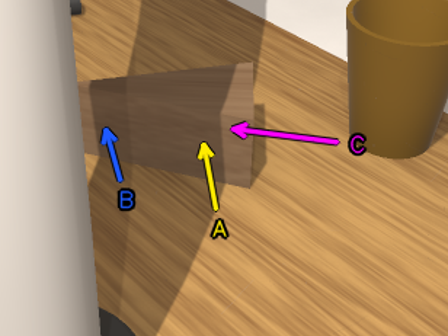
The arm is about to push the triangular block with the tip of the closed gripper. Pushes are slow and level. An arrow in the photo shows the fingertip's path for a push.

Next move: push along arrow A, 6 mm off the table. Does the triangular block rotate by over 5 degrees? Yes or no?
Yes
